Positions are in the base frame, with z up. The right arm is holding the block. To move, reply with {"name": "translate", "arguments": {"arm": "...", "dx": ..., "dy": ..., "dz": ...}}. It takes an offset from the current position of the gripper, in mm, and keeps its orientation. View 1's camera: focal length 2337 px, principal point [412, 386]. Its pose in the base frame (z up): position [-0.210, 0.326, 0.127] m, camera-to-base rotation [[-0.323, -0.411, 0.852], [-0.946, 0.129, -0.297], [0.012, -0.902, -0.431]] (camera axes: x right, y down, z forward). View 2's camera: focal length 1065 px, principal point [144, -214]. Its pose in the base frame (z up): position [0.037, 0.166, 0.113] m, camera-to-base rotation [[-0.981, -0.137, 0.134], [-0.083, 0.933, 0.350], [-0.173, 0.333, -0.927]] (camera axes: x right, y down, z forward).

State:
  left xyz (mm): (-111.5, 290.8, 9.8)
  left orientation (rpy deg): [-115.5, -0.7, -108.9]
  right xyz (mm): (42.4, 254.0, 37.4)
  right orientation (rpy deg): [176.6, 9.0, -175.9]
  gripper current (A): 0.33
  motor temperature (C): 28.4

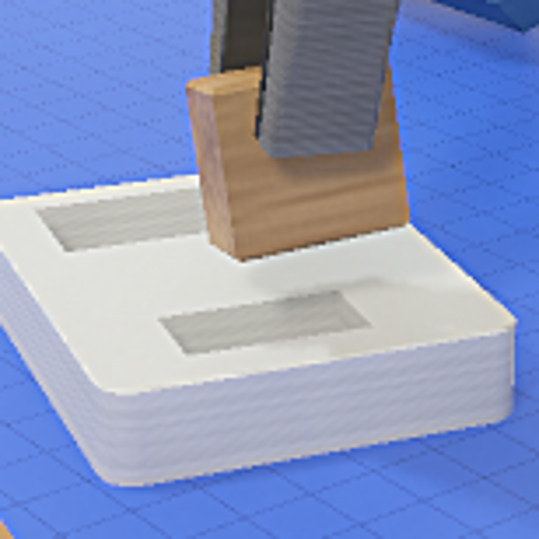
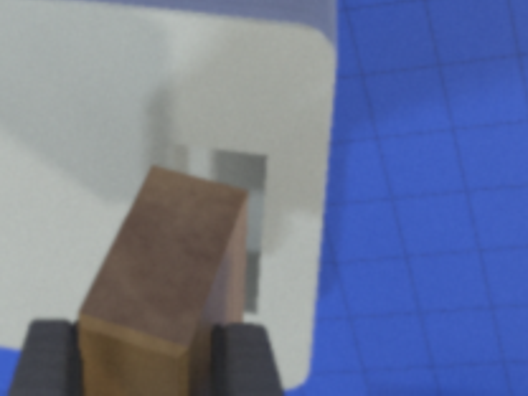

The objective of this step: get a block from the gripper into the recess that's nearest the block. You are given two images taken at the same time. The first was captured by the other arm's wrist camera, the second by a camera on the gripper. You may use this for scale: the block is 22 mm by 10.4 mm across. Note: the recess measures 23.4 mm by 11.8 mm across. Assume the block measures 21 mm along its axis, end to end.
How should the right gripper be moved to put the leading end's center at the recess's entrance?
{"name": "translate", "arguments": {"arm": "right", "dx": -0.8, "dy": 6.0, "dz": -9.9}}
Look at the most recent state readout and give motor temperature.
28.4 C
